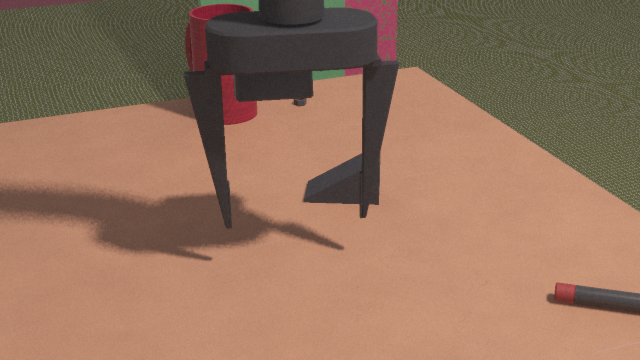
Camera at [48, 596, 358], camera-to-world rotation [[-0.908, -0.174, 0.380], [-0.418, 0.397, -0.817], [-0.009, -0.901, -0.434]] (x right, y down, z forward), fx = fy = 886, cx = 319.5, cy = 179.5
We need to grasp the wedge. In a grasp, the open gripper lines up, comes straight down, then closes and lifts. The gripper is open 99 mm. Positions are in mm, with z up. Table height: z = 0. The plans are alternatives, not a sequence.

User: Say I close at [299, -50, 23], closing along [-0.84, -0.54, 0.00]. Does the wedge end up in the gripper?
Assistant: No

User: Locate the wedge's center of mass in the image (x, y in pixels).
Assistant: [353, 180]

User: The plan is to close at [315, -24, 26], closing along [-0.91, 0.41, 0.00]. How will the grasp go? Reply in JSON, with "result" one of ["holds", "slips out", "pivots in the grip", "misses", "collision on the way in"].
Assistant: {"result": "misses"}
